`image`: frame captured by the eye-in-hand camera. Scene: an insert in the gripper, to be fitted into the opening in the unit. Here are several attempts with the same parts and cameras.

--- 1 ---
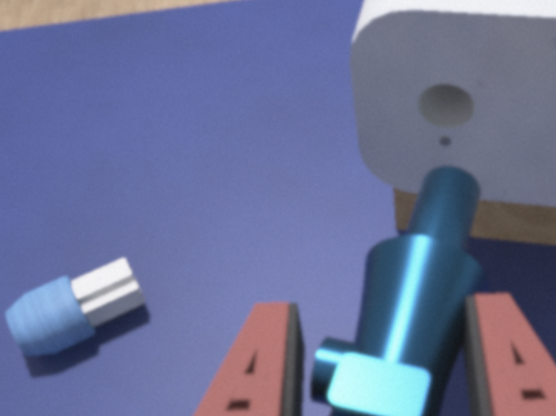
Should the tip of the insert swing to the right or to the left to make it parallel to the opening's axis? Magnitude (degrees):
Left, 5°
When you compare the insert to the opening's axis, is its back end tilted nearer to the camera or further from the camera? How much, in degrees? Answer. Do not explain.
Further, 1°
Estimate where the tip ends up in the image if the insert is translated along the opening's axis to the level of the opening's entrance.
[464, 107]

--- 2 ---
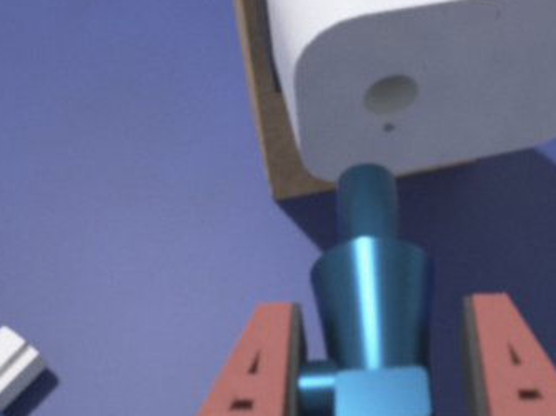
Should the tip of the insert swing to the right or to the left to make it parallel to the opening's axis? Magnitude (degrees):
Left, 9°
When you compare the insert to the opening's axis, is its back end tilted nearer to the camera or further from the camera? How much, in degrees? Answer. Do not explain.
Nearer, 9°
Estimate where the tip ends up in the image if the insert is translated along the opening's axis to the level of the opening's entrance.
[342, 104]

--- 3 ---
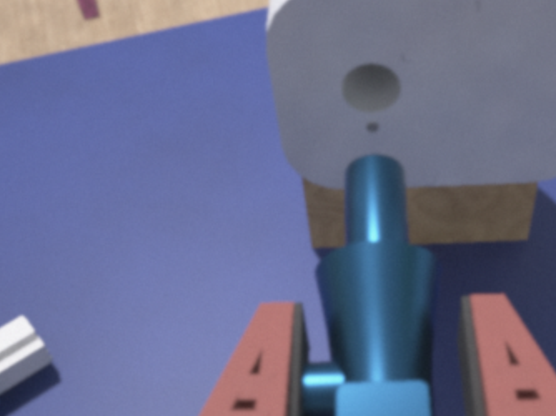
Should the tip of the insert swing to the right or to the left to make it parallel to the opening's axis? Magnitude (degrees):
0°
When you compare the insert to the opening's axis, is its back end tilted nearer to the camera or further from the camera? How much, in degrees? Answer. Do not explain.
Further, 10°
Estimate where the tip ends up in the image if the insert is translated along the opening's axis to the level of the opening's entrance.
[372, 105]

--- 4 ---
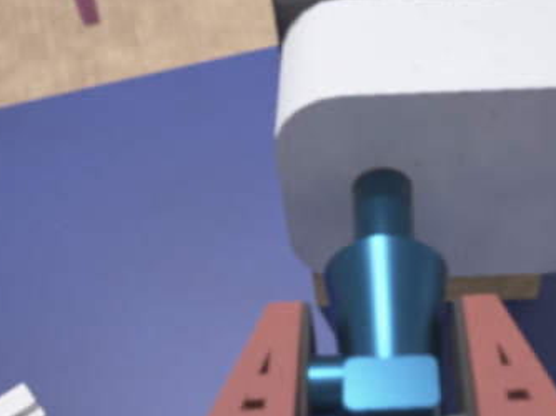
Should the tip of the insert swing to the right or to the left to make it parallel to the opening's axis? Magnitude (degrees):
0°
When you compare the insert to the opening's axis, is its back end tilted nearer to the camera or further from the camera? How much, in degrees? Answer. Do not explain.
0°
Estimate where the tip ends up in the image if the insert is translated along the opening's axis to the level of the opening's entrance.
[382, 189]

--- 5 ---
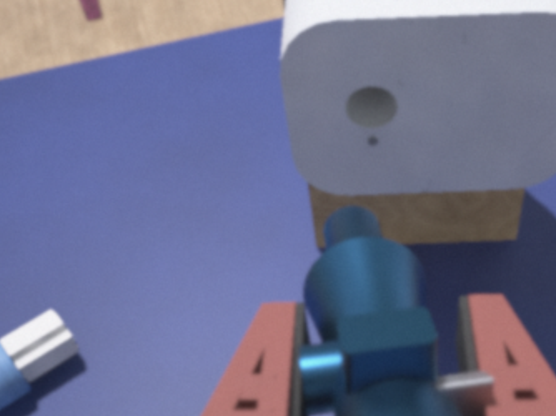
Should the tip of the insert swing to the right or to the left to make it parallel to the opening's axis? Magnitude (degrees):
Right, 7°
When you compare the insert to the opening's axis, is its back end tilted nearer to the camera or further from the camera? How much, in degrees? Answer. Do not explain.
Nearer, 17°
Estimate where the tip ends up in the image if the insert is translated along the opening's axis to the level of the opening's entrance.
[350, 117]

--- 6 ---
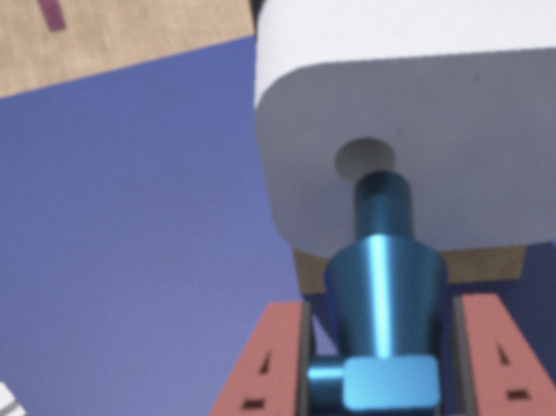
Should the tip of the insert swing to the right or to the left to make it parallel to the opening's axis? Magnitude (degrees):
Left, 3°
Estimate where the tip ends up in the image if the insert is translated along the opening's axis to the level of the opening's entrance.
[381, 180]

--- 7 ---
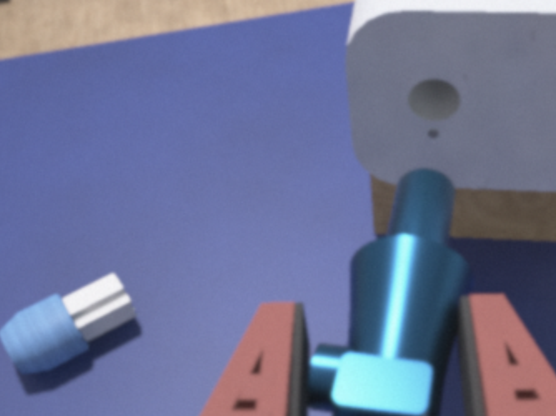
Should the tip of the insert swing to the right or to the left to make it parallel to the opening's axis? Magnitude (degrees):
Left, 4°
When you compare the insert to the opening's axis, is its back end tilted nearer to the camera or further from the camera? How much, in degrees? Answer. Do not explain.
0°
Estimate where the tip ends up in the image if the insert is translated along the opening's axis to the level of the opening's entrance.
[434, 76]

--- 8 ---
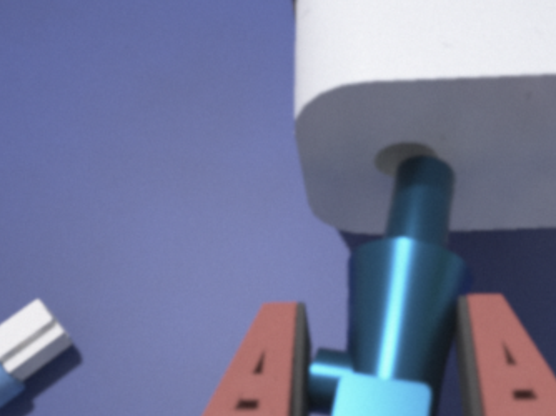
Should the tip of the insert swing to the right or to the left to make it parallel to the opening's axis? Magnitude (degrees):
Left, 11°
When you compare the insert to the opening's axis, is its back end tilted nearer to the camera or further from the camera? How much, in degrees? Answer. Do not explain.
Nearer, 5°
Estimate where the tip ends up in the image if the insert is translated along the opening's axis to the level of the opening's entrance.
[425, 166]
